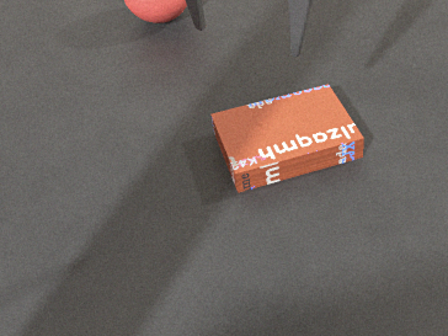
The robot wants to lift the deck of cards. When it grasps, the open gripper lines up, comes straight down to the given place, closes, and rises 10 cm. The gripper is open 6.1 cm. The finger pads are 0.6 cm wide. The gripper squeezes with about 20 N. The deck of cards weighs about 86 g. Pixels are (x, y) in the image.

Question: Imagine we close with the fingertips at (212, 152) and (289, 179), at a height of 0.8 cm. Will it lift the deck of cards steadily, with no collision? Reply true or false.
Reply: false
